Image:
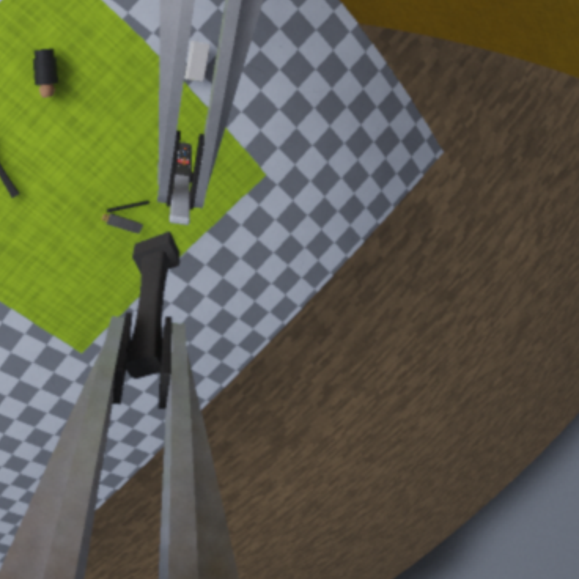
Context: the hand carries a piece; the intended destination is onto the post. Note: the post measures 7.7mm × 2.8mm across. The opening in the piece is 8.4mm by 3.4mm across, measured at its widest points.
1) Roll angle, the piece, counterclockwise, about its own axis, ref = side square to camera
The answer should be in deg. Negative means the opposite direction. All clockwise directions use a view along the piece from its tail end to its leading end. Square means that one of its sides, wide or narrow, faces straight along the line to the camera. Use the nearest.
+29

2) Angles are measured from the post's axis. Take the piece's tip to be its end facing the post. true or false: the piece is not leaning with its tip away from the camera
true

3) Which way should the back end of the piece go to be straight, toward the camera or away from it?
Toward the camera, by 2°.

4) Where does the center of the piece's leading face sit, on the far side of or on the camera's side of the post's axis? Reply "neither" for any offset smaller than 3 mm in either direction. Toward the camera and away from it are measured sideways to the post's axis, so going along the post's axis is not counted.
Far side

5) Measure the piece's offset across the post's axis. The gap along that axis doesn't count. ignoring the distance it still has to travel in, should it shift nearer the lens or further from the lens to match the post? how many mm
nearer the lens, 13 mm

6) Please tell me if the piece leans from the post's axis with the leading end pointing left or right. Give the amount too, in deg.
0 deg

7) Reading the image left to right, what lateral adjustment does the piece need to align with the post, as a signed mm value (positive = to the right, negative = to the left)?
+8 mm

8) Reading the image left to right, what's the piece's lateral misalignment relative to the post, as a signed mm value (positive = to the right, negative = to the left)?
-8 mm

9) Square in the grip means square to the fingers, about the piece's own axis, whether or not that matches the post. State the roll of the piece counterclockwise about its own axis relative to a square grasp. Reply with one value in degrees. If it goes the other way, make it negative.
+29

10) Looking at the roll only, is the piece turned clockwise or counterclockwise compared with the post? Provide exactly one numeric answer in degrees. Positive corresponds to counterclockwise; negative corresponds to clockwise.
+31

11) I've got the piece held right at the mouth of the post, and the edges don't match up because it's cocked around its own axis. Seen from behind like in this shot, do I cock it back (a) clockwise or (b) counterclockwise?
a

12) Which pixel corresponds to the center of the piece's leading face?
[157, 248]

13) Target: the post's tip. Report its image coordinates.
[179, 221]

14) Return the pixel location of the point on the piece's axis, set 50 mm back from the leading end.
[148, 321]

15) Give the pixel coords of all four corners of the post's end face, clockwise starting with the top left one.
[171, 217], [188, 220], [187, 224], [171, 221]

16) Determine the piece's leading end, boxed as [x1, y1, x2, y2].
[133, 230, 180, 265]

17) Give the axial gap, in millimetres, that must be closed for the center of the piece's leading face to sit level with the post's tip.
1 mm

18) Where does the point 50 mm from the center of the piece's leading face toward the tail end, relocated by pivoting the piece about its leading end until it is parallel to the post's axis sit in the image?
[148, 316]

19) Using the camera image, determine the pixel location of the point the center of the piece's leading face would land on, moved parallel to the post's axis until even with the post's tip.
[157, 247]

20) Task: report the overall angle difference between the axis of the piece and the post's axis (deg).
2 deg
